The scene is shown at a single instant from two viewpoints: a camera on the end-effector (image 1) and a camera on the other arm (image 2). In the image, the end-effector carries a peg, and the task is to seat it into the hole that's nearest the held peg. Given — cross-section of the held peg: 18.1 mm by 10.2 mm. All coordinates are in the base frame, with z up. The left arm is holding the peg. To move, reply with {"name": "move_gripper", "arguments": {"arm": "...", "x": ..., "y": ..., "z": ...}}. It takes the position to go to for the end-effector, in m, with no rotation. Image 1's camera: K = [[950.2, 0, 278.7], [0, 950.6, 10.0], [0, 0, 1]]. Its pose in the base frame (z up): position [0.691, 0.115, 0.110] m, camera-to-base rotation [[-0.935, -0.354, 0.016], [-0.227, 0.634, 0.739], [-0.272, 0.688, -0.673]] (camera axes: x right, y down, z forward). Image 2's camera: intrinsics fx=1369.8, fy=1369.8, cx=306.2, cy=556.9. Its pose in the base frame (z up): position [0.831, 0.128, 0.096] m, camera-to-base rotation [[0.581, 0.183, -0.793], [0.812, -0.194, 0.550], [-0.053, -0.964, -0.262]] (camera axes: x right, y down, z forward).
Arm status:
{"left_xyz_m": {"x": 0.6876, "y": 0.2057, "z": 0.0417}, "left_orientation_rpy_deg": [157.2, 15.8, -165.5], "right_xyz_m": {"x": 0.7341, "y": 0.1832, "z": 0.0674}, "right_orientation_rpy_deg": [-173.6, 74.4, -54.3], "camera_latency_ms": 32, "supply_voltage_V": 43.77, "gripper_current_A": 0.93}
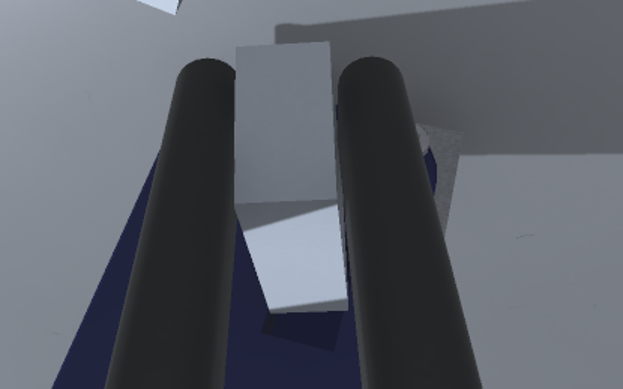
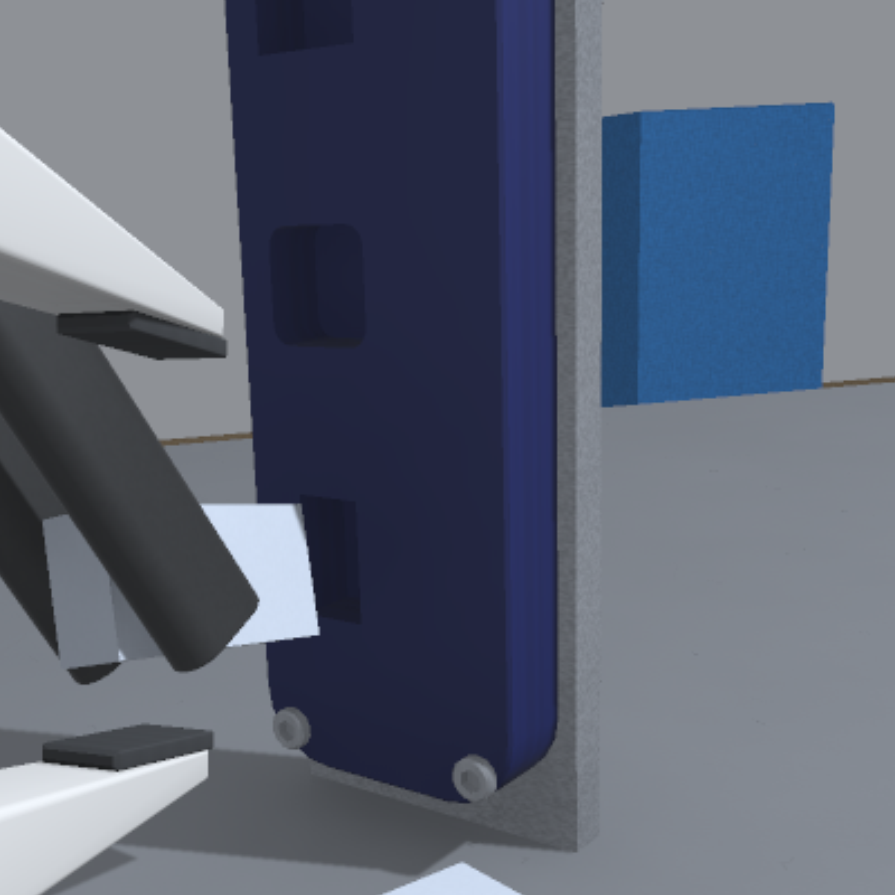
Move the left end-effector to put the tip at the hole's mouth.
{"name": "move_gripper", "arguments": {"arm": "left", "x": 0.6840, "y": 0.2167, "z": 0.0410}}
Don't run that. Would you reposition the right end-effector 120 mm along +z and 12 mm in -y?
{"name": "move_gripper", "arguments": {"arm": "right", "x": 0.7341, "y": 0.1712, "z": 0.1874}}
